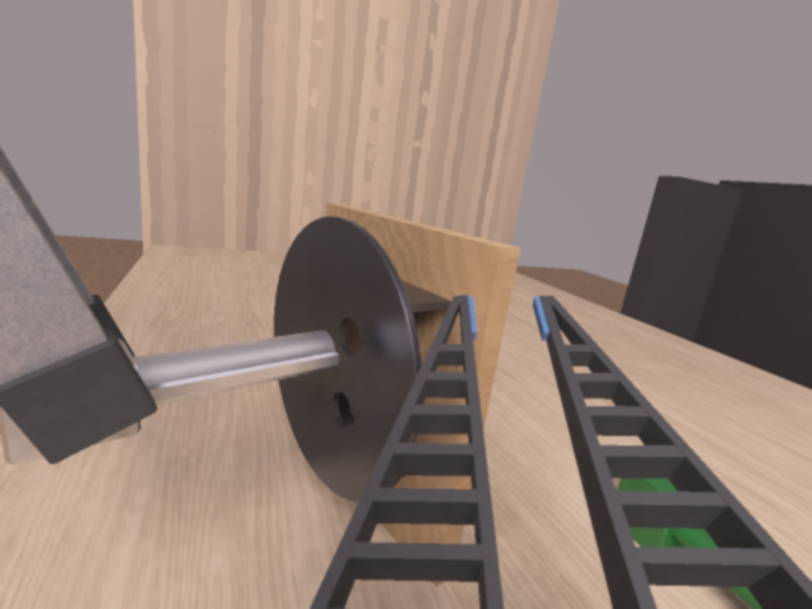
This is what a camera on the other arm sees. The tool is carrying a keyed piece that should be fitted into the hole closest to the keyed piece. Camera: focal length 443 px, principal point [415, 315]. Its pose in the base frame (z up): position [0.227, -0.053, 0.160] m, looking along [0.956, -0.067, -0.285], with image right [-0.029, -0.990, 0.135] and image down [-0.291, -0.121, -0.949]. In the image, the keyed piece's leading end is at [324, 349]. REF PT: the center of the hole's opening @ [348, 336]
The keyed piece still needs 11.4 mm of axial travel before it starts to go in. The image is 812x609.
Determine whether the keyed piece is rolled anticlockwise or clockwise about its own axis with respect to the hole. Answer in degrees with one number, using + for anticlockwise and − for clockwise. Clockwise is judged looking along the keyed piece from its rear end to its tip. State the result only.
0.0
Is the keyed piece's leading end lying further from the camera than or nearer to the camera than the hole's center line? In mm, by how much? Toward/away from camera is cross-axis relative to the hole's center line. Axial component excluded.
nearer, 1 mm
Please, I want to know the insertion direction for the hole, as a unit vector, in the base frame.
[0.60, -0.80, 0.00]
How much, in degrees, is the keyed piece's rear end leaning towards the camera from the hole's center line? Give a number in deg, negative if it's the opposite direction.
2.5
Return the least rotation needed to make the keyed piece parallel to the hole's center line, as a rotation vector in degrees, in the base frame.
[0, 0, -3]
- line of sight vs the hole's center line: 59.8°
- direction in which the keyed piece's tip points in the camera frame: [0.74, -0.10, 0.66]
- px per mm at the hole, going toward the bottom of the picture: 2.5
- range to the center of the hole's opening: 17.7 cm
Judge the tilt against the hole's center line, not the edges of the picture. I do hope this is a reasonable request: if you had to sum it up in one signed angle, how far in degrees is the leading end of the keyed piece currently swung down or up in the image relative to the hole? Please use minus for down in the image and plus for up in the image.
+1.6°
